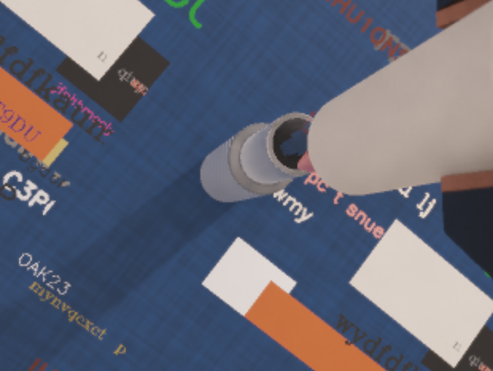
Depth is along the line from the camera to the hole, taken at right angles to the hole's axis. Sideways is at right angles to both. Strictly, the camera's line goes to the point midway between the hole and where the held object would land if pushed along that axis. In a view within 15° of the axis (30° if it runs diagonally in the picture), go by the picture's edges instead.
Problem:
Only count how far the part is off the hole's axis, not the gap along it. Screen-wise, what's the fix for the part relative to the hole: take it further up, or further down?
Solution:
Take it further up on the screen.
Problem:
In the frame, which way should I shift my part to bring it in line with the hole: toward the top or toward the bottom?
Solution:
top
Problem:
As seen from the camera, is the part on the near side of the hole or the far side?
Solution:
near
